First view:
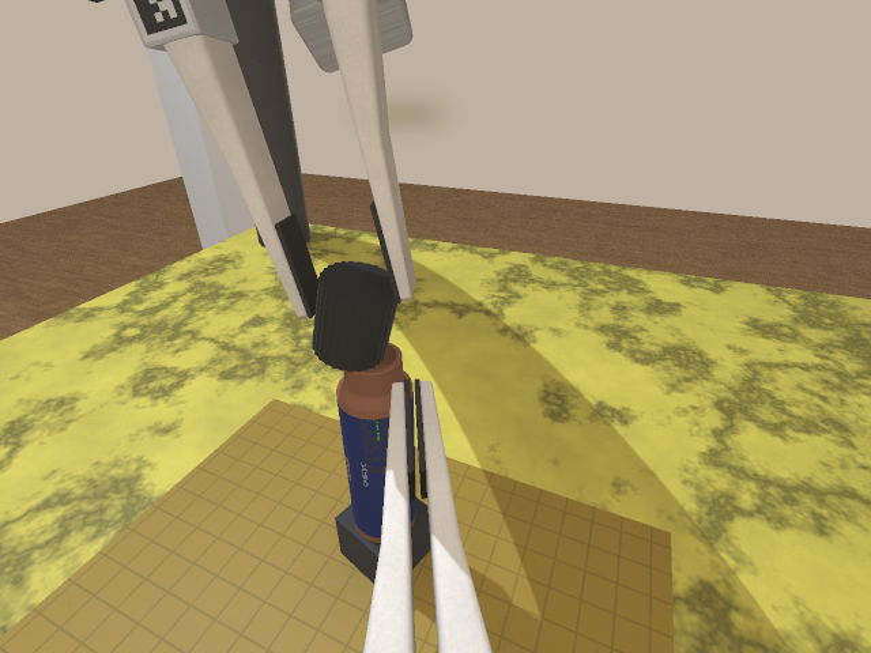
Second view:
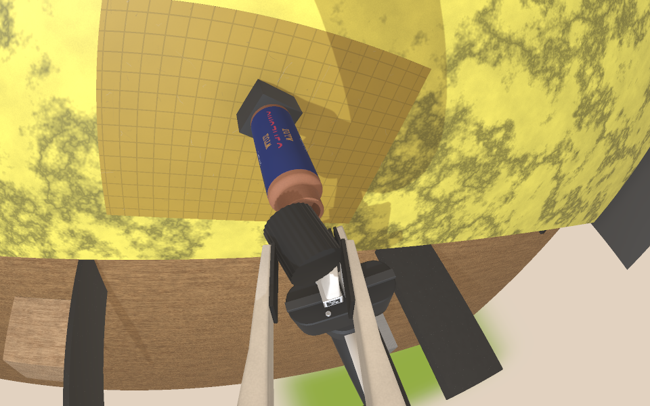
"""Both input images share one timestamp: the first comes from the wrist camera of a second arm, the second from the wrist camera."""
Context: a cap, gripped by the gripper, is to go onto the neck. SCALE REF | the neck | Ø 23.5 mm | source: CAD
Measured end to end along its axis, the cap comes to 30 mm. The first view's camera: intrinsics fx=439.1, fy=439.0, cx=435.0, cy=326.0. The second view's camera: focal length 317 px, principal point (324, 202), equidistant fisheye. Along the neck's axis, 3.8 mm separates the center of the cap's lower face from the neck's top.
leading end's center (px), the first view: (349, 346)
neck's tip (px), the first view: (372, 355)
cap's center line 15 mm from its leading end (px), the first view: (355, 316)
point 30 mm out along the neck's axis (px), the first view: (366, 286)
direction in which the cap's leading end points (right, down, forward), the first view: [-0.24, 0.77, 0.59]
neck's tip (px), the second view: (303, 214)
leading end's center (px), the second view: (288, 222)
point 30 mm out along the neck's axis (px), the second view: (319, 260)
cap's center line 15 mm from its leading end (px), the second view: (302, 244)
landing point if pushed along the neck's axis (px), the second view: (286, 217)
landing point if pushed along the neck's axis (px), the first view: (350, 354)
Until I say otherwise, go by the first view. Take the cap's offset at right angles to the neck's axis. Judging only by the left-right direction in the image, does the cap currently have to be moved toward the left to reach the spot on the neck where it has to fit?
No
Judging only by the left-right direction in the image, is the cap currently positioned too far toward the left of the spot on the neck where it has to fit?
Yes
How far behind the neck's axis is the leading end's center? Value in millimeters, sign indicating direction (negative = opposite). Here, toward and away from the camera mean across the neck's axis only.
+2.7
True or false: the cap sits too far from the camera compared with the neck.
True
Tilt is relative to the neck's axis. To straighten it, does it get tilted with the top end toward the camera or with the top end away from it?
Top away
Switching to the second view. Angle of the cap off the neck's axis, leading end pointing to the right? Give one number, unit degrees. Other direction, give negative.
-13
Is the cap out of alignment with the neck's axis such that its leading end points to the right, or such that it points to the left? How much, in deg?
13 degrees left
